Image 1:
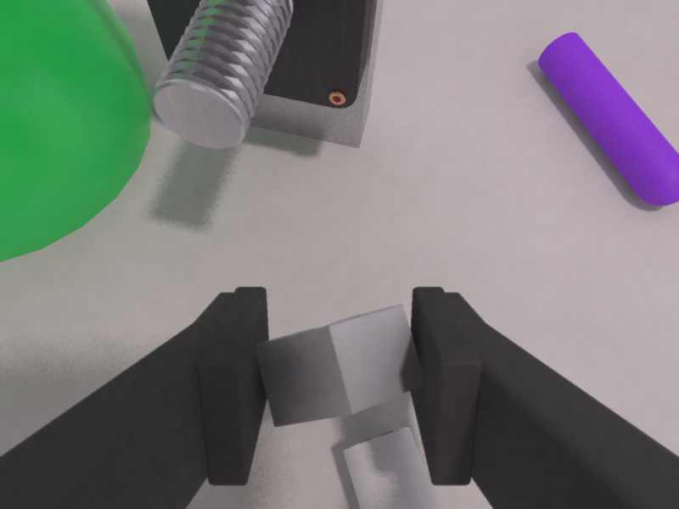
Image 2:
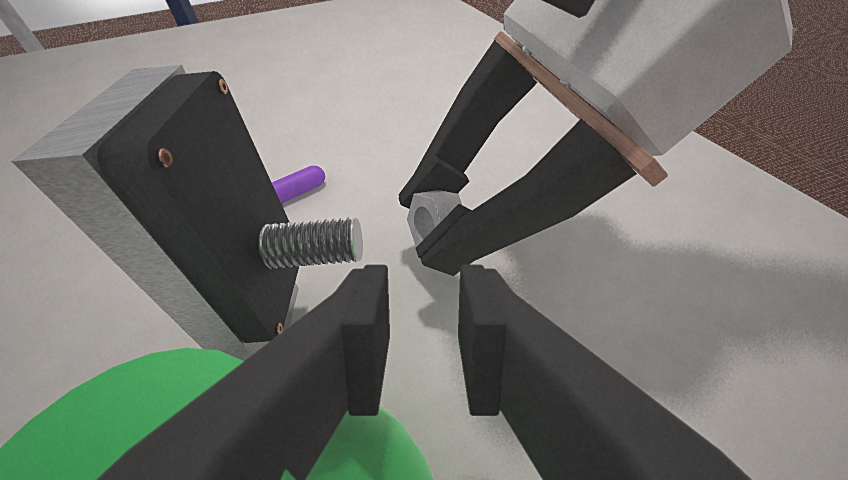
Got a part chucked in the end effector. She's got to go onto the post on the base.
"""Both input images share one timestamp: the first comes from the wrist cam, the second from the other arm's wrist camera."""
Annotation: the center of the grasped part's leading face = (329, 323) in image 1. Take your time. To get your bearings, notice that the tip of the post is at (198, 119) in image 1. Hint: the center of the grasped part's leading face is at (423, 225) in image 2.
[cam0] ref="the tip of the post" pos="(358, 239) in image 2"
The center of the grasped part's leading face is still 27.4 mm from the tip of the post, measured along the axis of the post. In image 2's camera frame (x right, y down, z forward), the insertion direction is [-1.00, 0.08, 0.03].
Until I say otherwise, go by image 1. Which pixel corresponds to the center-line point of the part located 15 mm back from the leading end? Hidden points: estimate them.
(347, 389)
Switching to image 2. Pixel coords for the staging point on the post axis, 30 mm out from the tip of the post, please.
(428, 233)
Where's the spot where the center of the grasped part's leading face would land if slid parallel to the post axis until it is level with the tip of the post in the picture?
(374, 229)
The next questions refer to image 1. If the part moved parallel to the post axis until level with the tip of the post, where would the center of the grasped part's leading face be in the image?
(354, 221)
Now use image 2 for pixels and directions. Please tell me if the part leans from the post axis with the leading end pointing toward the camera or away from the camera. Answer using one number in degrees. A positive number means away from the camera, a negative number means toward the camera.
-33
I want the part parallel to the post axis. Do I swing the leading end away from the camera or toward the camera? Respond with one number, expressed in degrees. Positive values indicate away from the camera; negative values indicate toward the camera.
33
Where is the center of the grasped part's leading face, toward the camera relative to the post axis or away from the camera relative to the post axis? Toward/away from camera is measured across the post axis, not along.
Away
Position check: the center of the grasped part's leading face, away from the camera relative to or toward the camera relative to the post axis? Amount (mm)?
Away, 44 mm
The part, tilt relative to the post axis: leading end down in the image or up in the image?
Down
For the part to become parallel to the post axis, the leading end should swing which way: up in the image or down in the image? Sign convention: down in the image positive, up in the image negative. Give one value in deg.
-6
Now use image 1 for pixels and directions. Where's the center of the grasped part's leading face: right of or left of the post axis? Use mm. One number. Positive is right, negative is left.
40
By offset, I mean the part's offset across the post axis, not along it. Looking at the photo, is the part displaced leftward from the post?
No
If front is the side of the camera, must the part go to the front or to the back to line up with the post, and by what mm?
To the front, 18 mm.
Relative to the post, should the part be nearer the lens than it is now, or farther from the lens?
Nearer
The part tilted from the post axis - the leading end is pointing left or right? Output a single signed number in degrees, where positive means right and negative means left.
-32
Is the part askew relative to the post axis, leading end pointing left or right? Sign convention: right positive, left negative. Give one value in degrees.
-32
